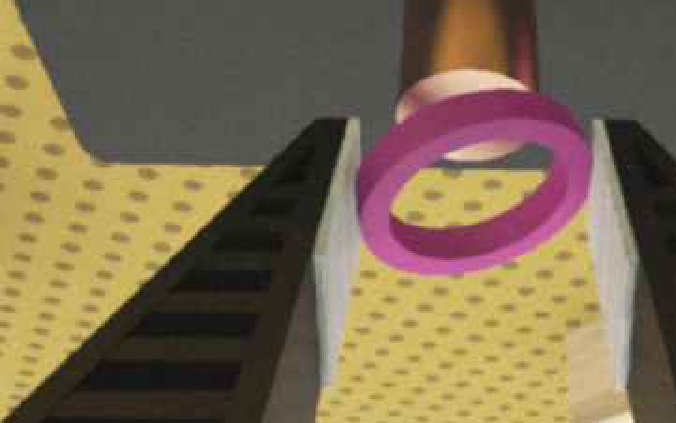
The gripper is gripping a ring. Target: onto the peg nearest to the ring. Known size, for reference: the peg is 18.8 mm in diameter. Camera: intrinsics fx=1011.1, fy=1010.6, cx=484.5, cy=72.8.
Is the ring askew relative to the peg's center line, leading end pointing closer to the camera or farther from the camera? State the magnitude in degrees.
farther, 3 deg
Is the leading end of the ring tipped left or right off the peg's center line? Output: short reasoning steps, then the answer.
Leading end at [469, 170]
10 mm back along its center line: [492, 234]
If it were straight, that would be at [468, 239]
The difference has a component of 23.3 px right
At about 8.33 px/mm, that's 23.3 / 8.33 = 2.8 mm
Its rear end leans asin(2.8 / 10) = 16° that way, so its leading end points left
So: left
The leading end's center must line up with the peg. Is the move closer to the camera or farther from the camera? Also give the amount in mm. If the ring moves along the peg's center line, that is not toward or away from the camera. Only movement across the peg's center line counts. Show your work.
Leading end at [469, 170], peg at [469, 117]
Gap along the axis ≈ 6.9 mm
Pushed straight on, it lands at [470, 127]
Its miss has a component of 10.1 px farther from the camera
Scale that way ≈ 4.72 px/mm
Offset = 10.1 / 4.72 = 2.1 mm
So: closer, 2.1 mm
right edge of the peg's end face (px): [541, 118]
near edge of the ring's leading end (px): [468, 90]
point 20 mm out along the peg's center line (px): [467, 252]
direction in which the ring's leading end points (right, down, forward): [-0.28, -0.69, 0.66]
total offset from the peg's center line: 2.1 mm
